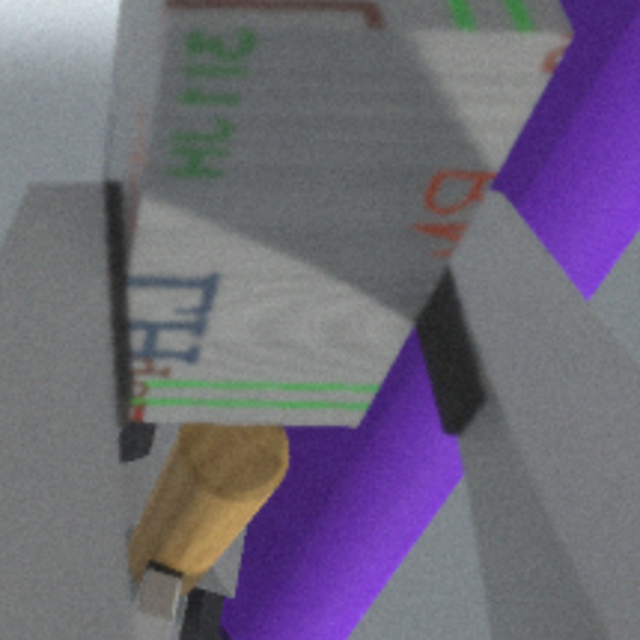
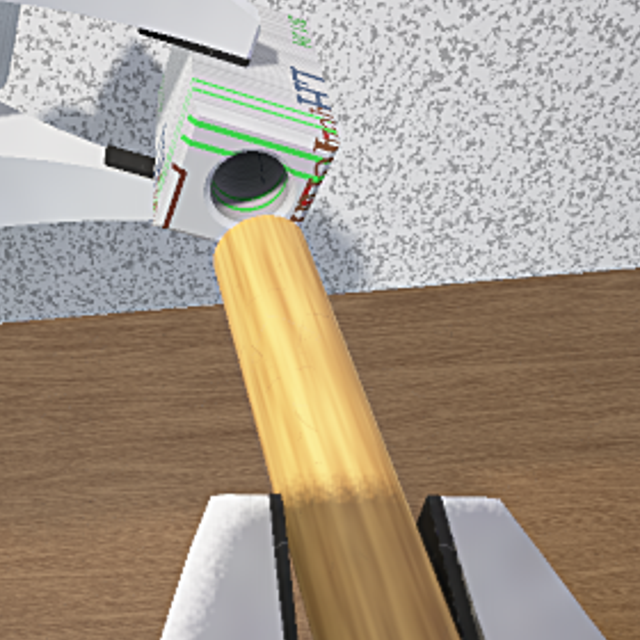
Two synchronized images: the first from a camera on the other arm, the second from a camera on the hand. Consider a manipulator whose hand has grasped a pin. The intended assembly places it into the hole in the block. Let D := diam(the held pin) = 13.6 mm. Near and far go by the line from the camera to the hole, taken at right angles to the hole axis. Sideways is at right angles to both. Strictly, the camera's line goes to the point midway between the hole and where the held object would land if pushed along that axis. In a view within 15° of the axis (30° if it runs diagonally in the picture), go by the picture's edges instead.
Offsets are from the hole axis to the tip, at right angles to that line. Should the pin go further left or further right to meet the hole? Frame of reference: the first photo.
left
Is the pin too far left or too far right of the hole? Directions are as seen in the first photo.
right
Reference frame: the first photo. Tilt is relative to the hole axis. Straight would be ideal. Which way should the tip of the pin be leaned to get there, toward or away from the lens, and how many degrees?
Away from the lens, 8°
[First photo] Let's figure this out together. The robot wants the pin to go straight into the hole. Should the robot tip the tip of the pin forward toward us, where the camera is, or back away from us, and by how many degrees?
Back away from us, 8 degrees.
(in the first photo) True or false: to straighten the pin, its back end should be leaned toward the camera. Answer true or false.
true
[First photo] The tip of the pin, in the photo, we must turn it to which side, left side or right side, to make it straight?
left
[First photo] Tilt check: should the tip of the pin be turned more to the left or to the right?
left
